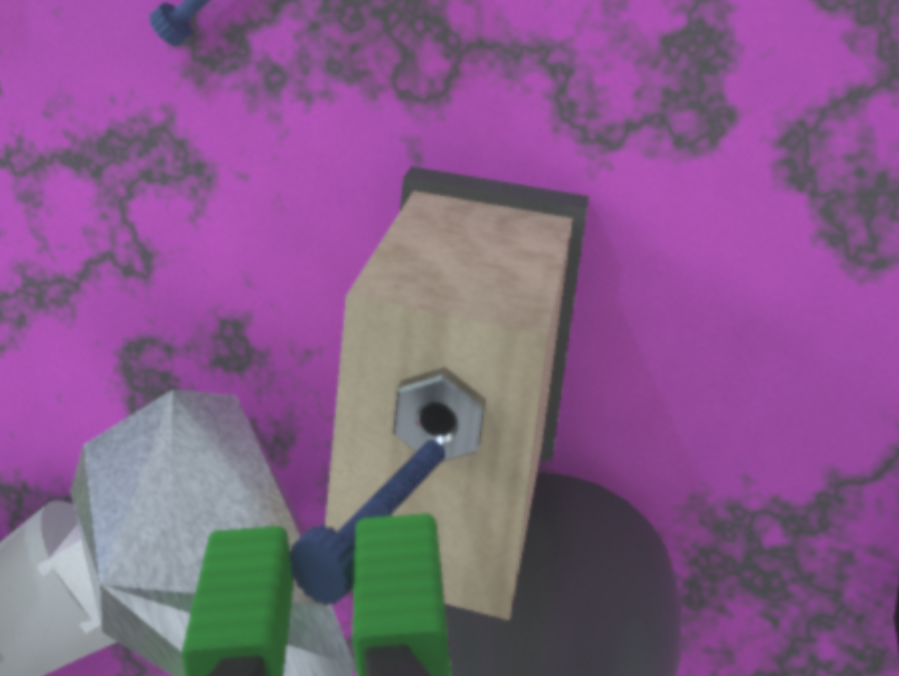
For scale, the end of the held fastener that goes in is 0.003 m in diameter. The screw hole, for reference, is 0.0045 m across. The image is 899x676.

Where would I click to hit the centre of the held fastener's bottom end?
[435, 450]
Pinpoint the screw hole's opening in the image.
[436, 422]
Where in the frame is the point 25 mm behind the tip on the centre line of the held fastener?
[321, 567]
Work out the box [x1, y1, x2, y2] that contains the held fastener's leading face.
[424, 438, 446, 462]
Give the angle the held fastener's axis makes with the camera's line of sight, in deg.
41.3°
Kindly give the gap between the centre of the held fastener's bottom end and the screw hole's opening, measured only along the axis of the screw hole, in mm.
1.5 mm
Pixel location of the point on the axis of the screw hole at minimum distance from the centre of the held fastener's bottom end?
[434, 428]
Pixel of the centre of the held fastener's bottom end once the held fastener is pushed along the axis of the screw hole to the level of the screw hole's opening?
[437, 443]
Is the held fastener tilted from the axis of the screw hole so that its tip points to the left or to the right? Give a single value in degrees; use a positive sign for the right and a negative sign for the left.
16.1
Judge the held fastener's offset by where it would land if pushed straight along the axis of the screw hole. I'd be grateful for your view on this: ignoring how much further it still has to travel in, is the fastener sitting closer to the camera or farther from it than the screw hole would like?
farther
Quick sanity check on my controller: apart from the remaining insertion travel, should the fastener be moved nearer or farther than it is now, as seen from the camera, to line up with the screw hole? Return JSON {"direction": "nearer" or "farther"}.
{"direction": "nearer"}
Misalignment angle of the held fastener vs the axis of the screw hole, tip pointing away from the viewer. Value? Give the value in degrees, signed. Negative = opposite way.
-6.4
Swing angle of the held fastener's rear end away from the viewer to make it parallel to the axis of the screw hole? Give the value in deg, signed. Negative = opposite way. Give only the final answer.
-6.4
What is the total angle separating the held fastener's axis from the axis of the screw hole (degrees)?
17.3°
